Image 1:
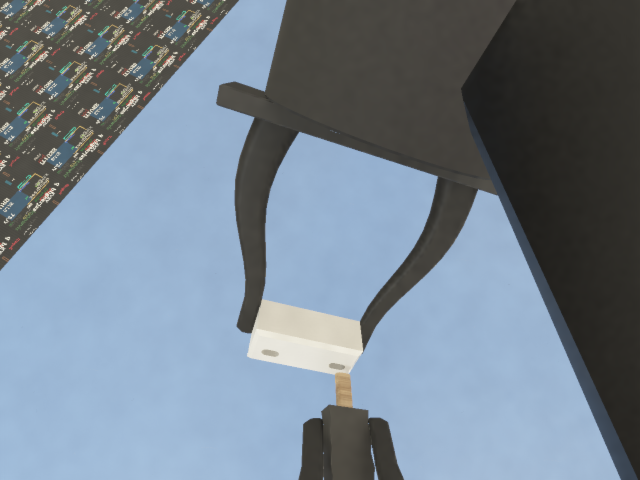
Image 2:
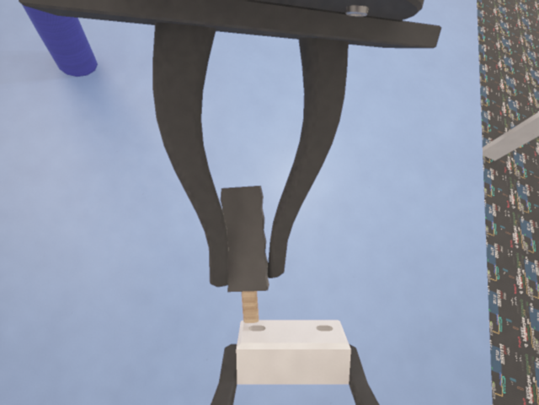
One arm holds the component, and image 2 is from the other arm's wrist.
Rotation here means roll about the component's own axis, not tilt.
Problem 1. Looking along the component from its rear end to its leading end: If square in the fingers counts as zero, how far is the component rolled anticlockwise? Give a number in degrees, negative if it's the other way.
-23

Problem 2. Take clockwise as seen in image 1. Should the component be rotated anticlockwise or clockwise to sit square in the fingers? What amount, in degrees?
anticlockwise, 23°
